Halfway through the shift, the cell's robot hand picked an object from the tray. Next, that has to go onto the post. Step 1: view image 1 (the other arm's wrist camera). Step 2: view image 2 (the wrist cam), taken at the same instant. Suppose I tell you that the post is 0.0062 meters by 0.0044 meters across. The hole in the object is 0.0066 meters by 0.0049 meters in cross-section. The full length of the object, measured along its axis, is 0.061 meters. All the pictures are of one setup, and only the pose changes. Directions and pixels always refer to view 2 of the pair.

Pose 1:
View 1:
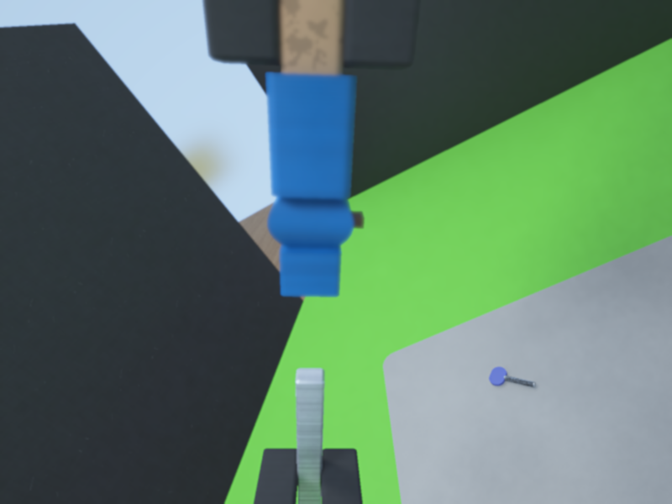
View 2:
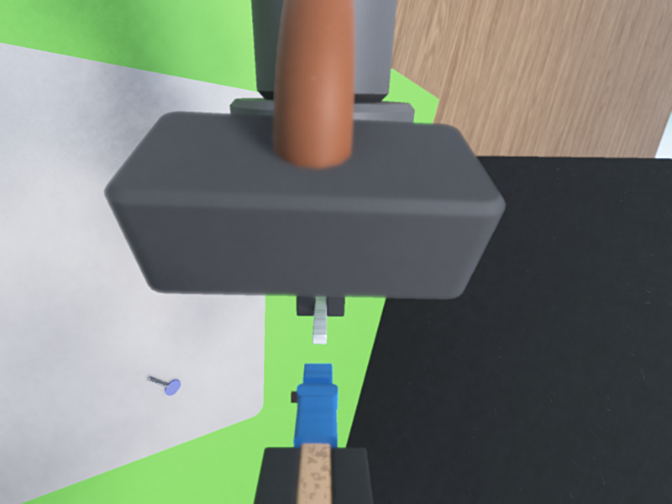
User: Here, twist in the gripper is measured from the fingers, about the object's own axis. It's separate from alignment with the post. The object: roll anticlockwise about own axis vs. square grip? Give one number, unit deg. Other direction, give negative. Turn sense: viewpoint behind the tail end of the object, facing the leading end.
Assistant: 0.0
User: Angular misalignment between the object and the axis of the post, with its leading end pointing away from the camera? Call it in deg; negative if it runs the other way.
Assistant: 0.0
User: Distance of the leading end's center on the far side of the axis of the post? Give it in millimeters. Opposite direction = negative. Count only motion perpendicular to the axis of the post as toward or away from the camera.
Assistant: 0.0
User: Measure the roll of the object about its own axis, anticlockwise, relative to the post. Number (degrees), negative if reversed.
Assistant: 0.0
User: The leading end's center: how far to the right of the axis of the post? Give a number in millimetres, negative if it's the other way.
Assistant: 0.0
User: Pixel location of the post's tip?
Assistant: [319, 340]

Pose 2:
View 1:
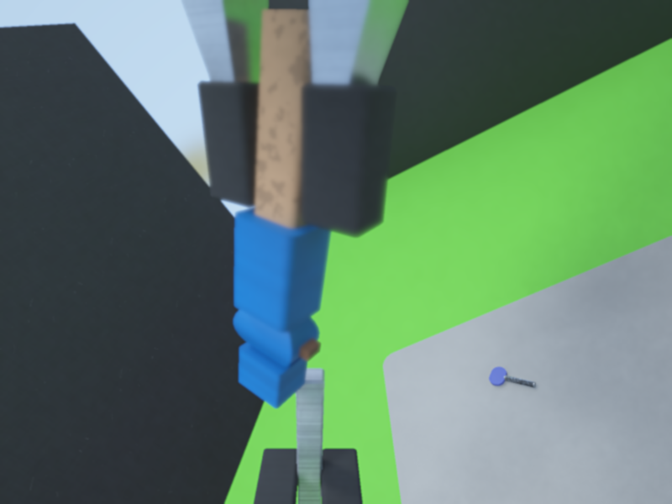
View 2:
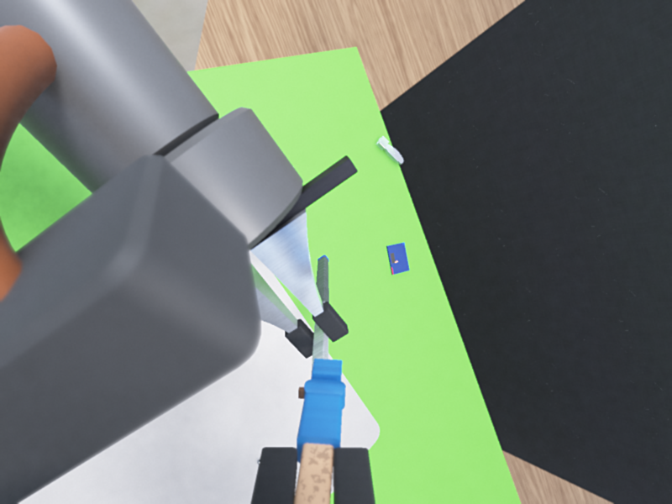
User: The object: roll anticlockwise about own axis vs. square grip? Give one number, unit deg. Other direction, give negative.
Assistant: 0.1
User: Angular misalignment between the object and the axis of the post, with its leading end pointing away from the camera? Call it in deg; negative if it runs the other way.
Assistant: -3.4
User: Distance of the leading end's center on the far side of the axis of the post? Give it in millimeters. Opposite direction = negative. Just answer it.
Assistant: -8.5
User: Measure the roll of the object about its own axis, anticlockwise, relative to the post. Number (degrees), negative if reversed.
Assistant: -35.8
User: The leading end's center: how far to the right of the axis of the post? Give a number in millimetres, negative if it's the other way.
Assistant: 3.0
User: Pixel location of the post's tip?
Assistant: [319, 382]

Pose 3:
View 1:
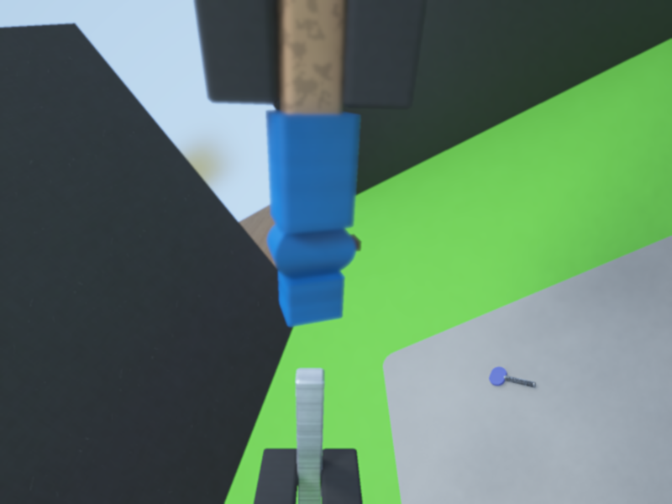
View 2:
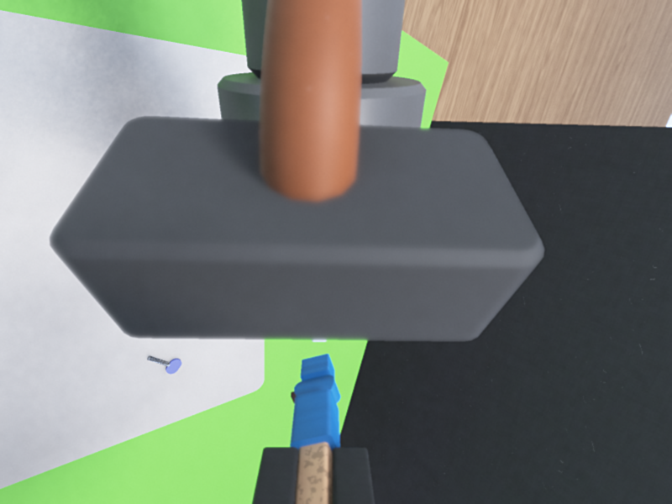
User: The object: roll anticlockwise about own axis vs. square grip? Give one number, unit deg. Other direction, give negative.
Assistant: 17.4
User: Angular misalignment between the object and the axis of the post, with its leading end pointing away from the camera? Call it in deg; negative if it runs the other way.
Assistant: 0.0
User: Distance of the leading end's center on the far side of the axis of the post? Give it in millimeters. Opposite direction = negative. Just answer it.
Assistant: -1.2
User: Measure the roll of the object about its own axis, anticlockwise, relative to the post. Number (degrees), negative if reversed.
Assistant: 17.4
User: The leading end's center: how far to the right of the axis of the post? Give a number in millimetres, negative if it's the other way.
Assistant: 0.0
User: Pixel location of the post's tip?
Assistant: [319, 338]

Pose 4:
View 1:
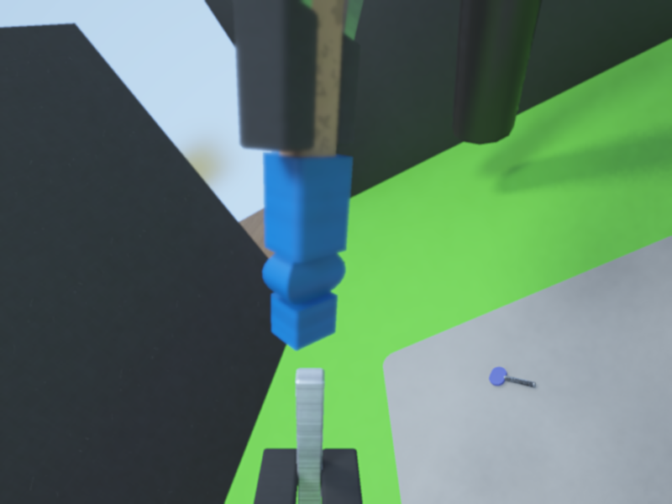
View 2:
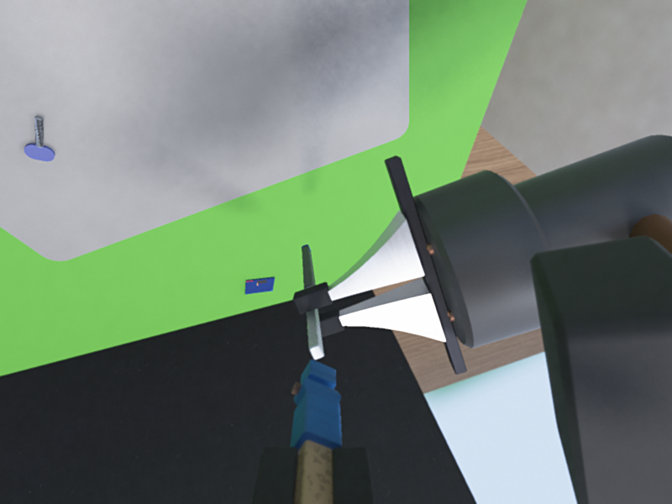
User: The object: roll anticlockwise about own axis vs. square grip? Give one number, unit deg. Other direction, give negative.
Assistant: -26.5
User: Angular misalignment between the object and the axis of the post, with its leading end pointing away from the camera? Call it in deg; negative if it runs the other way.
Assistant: -0.3
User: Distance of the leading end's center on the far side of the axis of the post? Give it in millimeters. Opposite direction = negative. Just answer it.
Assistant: 1.5
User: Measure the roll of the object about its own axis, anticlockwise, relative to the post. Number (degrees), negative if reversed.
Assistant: 40.7
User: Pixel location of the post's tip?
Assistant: [316, 352]
